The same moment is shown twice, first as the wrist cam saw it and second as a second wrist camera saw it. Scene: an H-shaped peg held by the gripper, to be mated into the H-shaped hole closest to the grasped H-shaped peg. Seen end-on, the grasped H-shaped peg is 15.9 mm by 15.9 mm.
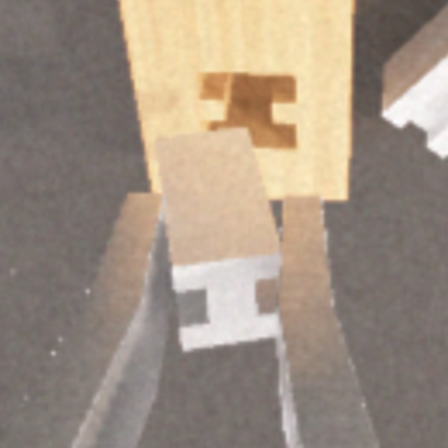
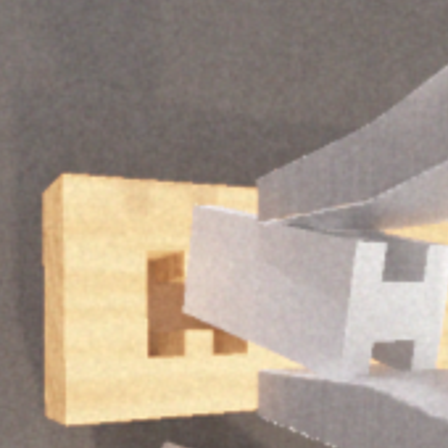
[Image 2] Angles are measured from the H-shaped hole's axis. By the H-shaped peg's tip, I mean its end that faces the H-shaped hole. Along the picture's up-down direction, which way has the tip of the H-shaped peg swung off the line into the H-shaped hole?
Upward
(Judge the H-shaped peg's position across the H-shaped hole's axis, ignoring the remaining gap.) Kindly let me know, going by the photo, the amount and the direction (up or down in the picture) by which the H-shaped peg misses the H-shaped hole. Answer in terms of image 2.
Up, 5.9 mm
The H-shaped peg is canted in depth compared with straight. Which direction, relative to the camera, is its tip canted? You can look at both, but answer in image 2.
Toward the camera
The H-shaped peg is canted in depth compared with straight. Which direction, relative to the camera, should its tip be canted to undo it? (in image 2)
Away from the camera
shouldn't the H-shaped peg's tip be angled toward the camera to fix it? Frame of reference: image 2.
no
